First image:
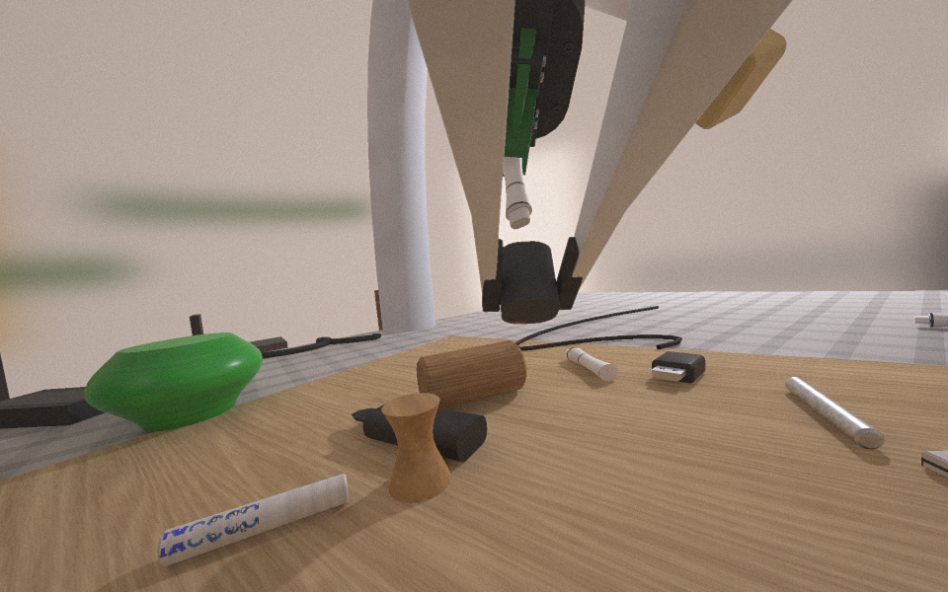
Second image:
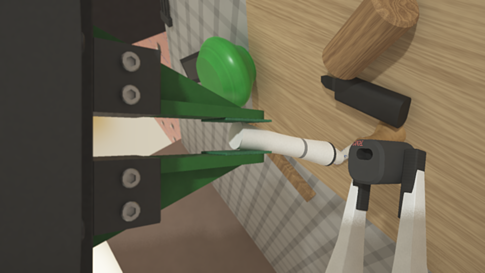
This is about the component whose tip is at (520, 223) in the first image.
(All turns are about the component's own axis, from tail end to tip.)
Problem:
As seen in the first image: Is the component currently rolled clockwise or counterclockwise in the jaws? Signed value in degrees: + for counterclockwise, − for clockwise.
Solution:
29
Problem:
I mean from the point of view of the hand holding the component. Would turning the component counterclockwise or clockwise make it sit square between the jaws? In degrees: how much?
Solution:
29° counterclockwise
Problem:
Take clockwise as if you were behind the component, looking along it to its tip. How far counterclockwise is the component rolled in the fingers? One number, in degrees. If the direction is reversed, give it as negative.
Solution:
-29
